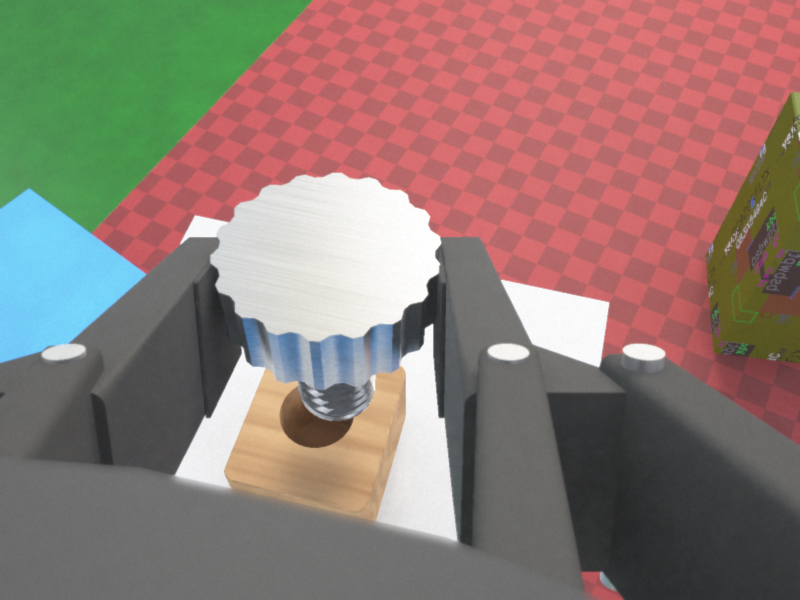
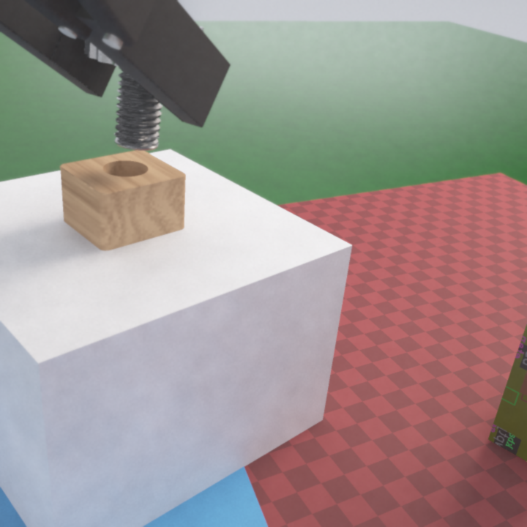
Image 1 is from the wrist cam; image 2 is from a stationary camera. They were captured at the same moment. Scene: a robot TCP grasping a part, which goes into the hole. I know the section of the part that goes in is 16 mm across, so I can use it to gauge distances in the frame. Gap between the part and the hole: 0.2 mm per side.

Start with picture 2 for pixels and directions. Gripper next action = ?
Swing the part's top 5° left and 3° to the near side, pivoting on its tip. Shift the part 4 mm left and 3 mm to the far side. Then push it straight in.
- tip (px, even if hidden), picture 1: (337, 390)
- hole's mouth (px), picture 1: (317, 413)
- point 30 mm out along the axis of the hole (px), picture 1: (302, 342)
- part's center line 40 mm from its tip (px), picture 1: (327, 260)
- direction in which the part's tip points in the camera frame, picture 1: [-0.02, 0.63, 0.77]
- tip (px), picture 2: (136, 144)
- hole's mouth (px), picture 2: (125, 168)
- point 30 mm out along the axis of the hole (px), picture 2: (124, 86)
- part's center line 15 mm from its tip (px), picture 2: (139, 102)
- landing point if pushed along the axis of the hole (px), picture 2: (136, 172)
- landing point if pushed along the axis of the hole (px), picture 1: (340, 412)
